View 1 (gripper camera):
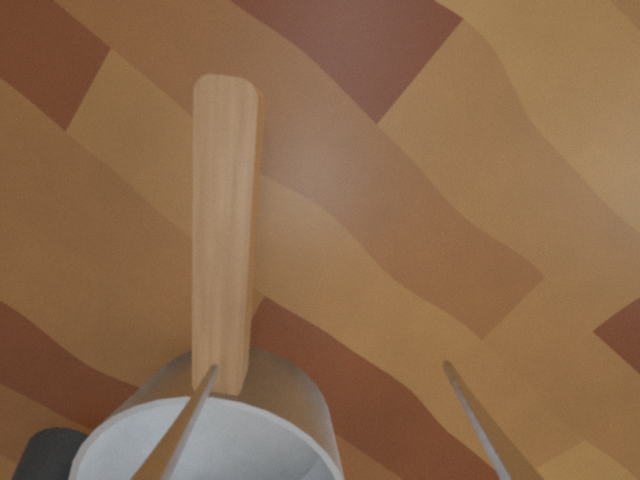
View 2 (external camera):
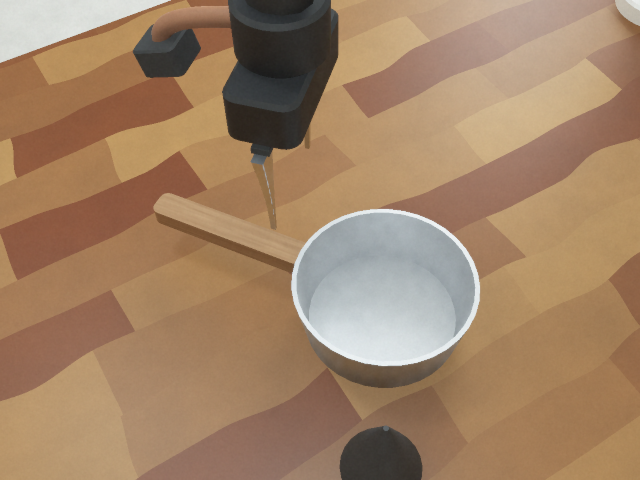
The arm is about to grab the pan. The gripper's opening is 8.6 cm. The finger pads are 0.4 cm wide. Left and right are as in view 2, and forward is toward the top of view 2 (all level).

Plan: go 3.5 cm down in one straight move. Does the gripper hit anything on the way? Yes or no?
Yes
